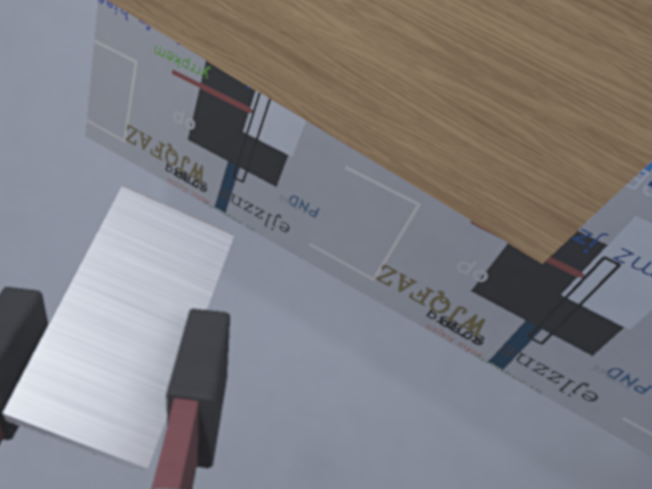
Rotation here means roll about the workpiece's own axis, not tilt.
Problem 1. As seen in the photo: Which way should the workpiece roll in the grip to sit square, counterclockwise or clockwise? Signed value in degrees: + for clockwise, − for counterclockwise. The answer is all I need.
-18
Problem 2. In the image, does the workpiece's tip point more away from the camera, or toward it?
Away
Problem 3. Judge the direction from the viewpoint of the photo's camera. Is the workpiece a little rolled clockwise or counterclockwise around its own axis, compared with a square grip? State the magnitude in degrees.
18° clockwise
